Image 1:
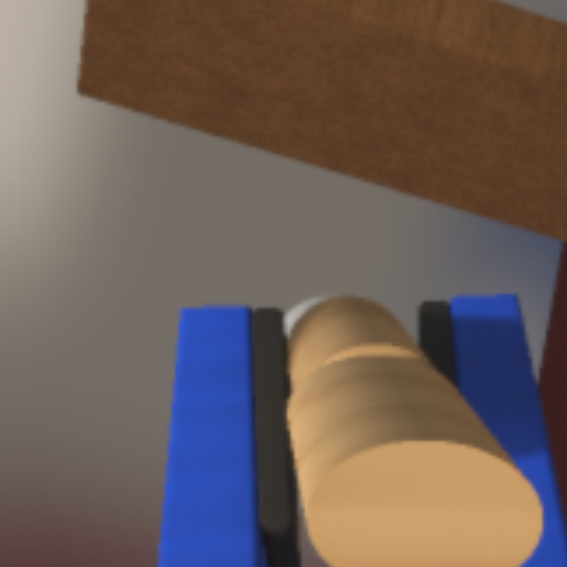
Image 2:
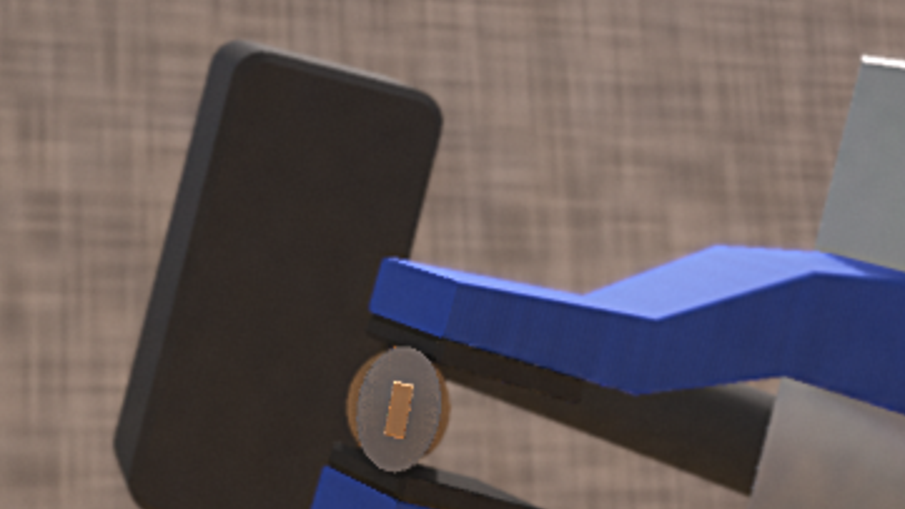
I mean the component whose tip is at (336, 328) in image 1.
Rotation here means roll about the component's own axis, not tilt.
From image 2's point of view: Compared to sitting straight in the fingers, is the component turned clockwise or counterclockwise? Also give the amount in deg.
counterclockwise, 5°

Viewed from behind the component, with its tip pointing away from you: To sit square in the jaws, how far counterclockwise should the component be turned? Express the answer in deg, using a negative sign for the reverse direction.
5

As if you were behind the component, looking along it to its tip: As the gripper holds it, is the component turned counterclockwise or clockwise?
clockwise
